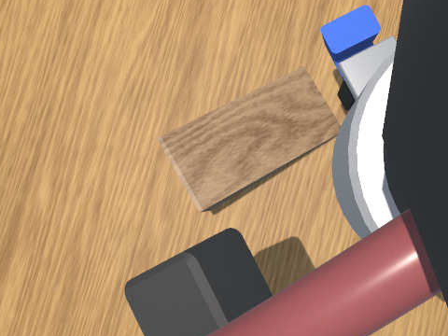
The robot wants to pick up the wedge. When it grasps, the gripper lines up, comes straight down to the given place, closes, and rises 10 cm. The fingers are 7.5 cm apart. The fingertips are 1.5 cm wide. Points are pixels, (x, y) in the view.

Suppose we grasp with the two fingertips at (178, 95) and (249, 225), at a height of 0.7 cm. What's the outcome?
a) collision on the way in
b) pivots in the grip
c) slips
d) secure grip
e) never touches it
d
